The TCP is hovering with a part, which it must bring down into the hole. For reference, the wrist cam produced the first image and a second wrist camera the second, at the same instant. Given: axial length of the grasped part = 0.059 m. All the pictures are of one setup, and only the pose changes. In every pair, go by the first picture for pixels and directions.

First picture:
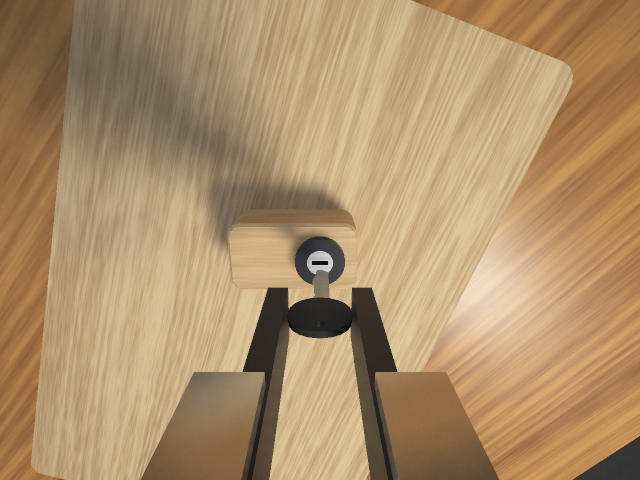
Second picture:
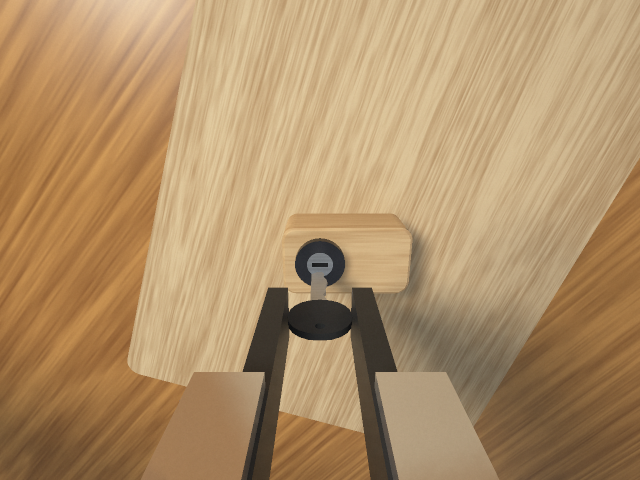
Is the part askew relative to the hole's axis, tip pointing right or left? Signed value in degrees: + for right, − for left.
0.0
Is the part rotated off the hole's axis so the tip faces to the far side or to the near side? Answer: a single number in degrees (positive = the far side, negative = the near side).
0.0
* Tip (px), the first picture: (319, 271)
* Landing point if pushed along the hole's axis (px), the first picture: (319, 263)
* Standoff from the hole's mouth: 12.0 mm

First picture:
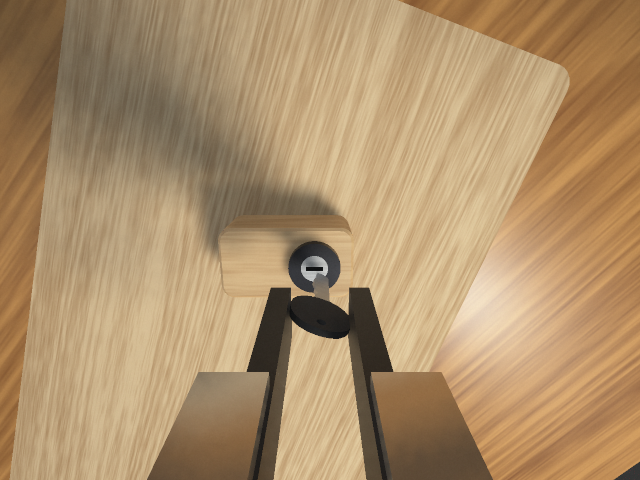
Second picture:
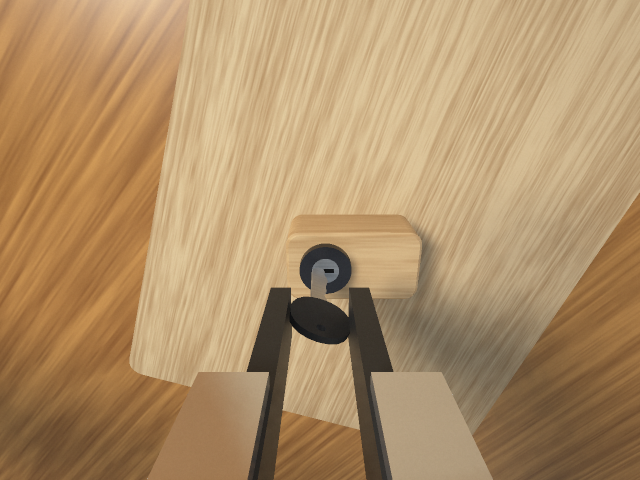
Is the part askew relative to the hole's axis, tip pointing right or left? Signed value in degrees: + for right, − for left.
0.1
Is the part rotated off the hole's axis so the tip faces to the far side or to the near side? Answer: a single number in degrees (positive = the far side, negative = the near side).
0.3
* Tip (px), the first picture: (319, 275)
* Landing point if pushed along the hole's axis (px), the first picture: (319, 272)
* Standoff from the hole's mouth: 3.5 mm

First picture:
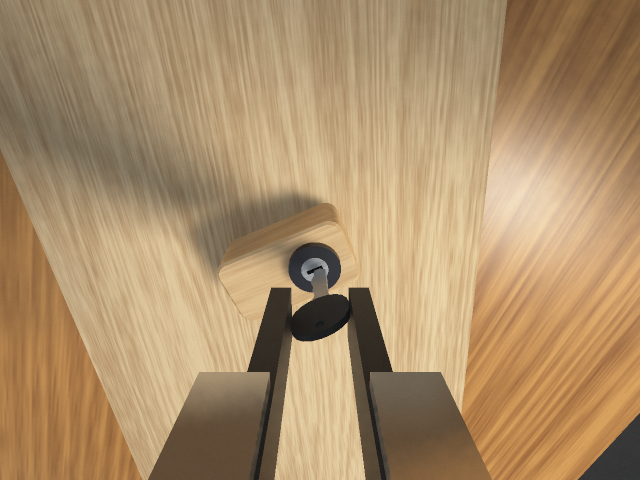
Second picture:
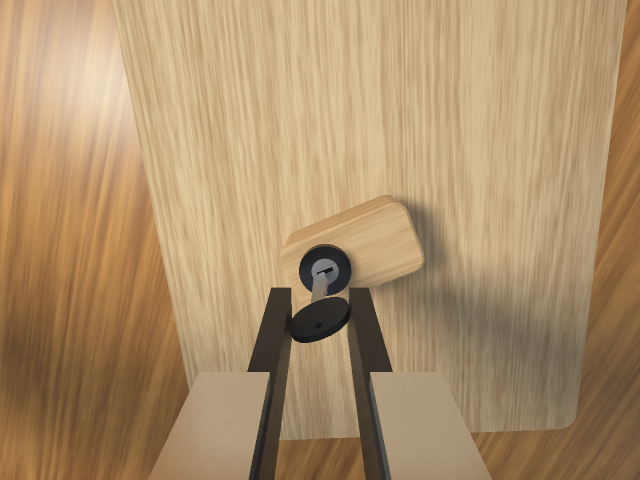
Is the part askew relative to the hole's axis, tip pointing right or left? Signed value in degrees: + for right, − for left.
0.0
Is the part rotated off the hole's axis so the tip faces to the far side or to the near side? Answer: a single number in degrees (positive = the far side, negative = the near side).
3.8
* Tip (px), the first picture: (317, 271)
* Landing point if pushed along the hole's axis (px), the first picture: (317, 269)
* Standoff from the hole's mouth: 2.4 mm

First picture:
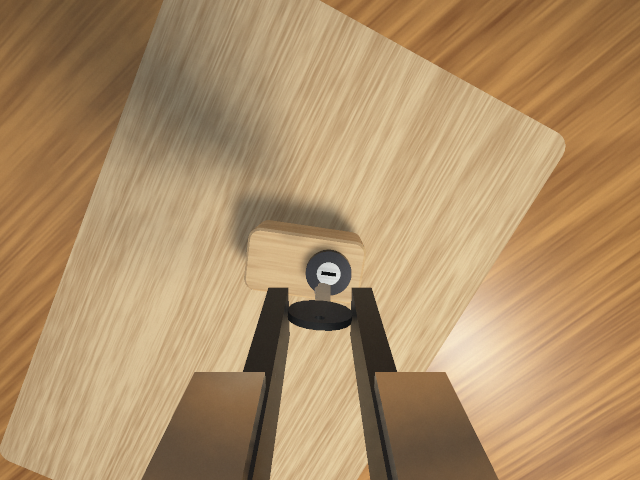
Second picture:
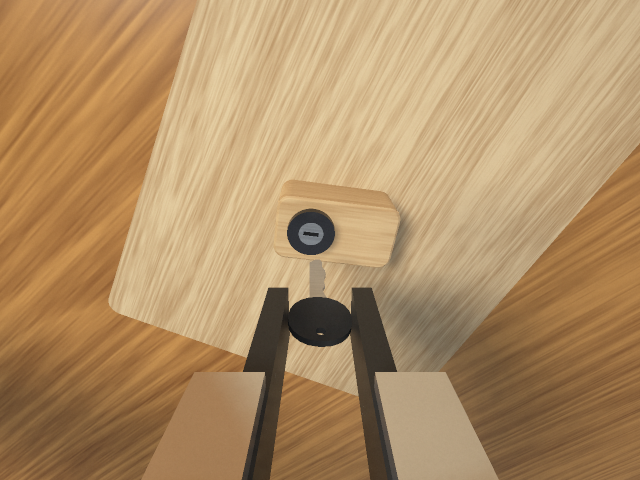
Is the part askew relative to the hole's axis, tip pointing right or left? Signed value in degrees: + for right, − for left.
0.4
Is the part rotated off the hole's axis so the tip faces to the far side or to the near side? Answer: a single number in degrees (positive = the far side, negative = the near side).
3.3
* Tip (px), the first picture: (322, 284)
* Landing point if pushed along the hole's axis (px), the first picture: (322, 269)
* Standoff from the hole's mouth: 28.4 mm

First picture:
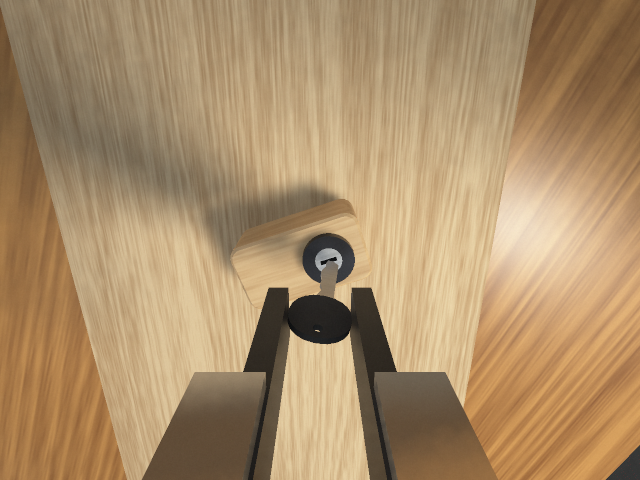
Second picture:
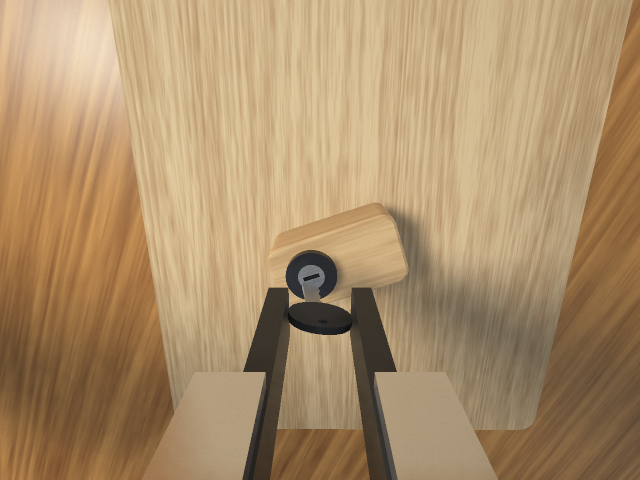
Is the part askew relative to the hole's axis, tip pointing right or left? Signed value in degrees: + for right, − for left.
8.0
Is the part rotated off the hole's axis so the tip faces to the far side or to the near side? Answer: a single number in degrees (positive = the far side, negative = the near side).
-6.4
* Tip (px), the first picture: (330, 262)
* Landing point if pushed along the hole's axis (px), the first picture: (330, 258)
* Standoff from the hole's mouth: 5.4 mm
